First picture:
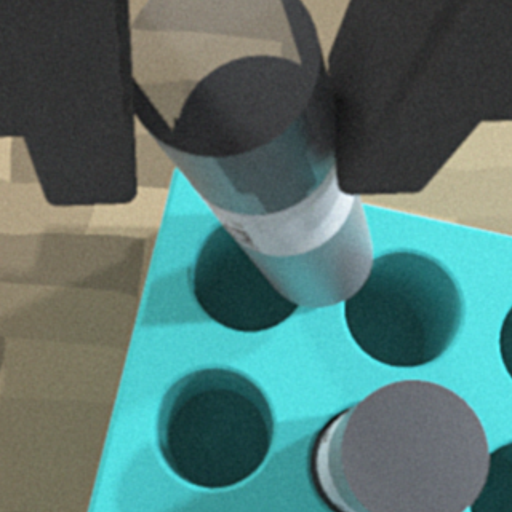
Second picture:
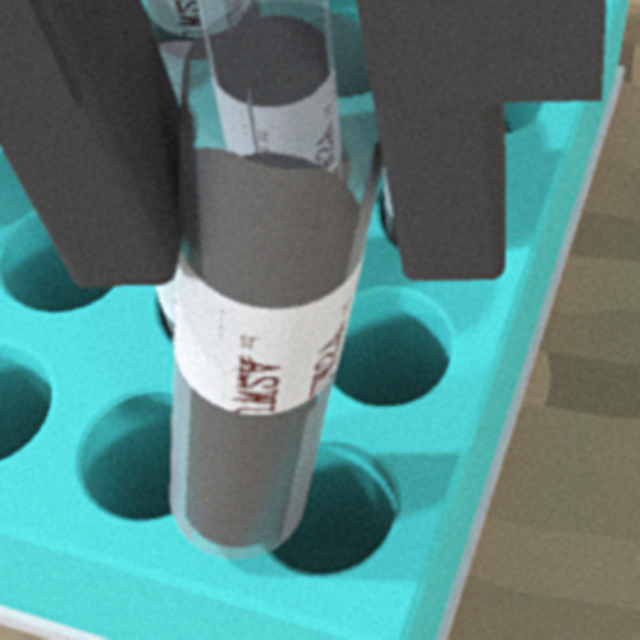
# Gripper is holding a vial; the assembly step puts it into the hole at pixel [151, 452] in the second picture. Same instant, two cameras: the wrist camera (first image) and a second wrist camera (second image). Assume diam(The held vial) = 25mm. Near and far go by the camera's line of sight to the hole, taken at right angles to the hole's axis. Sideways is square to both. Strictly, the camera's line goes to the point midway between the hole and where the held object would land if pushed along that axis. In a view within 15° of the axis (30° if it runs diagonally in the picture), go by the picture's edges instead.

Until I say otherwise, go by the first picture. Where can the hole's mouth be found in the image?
(403,308)
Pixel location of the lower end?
(318,254)
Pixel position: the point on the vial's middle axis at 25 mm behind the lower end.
(306,231)
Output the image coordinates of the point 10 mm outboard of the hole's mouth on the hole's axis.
(409,301)
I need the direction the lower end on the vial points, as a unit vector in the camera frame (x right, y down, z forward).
[0.16, 0.18, 0.97]
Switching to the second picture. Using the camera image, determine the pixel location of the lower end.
(238,497)
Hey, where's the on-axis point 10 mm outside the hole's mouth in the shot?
(142,430)
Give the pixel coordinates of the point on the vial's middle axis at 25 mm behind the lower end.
(245,442)
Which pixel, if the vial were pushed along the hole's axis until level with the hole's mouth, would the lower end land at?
(243,513)
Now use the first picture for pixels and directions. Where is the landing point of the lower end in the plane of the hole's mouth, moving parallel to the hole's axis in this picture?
(316,261)
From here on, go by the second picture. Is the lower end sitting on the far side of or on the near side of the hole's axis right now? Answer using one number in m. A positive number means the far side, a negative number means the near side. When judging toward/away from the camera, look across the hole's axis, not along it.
-0.0193
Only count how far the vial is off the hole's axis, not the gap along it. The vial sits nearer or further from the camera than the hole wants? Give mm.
Nearer, 19.3 mm.
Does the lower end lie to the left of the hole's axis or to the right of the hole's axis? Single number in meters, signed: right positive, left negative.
+0.0127
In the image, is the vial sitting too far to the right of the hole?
Yes
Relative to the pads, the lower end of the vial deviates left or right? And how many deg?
13° left
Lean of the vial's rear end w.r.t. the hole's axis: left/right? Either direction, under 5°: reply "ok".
right
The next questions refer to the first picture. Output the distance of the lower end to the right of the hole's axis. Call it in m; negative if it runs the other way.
-0.0202
